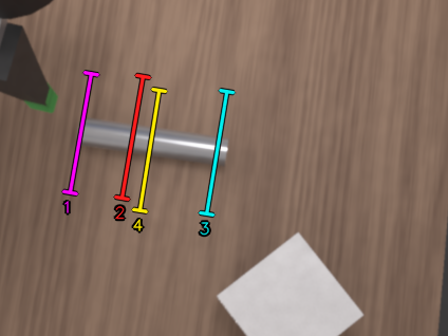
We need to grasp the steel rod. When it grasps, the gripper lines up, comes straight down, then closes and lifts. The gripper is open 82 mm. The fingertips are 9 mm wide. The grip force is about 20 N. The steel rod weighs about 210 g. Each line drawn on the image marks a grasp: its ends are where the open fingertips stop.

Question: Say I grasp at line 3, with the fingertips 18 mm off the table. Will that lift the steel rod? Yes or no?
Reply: No
